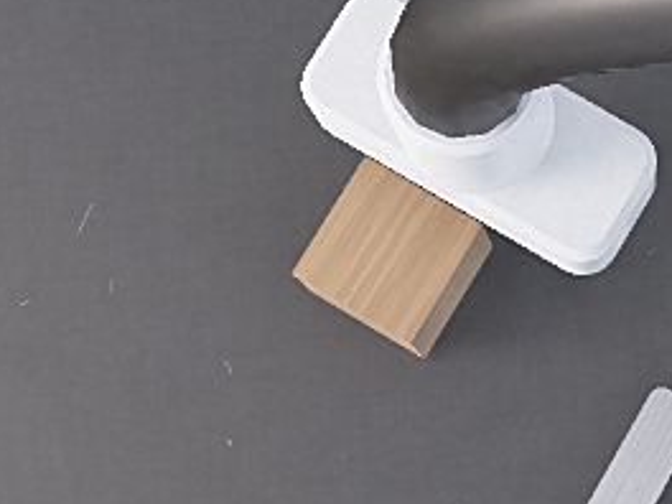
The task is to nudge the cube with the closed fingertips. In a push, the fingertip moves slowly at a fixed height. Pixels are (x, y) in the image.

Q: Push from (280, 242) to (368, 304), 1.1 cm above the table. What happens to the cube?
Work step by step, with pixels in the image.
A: In the image, it goes mostly right.
The center of mass is at (395, 259). Projected to the push's height, it's at (400, 265).
The push's line passes below the center of mass.
Pushing right, below the center of mass, turns it counterclockwise.
Answer: It slides, and turns counterclockwise by about 35° (seen from above).
